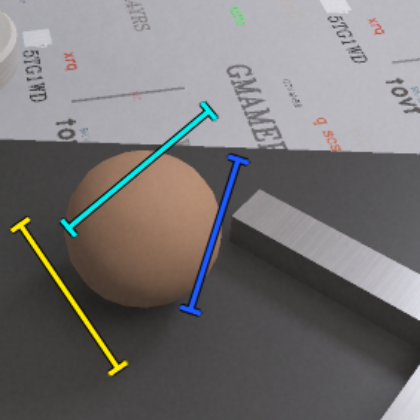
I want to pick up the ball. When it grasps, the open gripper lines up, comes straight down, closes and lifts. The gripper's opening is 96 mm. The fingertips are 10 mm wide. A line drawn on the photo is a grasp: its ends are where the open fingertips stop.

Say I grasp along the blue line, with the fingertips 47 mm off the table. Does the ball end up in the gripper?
No
